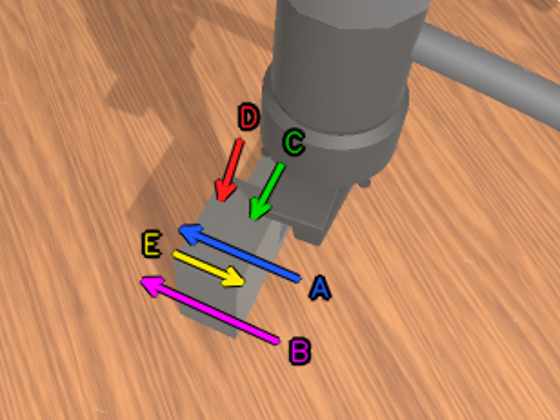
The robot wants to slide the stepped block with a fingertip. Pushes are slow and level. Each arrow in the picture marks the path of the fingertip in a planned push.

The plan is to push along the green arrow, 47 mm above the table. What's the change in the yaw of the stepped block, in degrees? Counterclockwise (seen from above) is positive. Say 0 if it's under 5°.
0
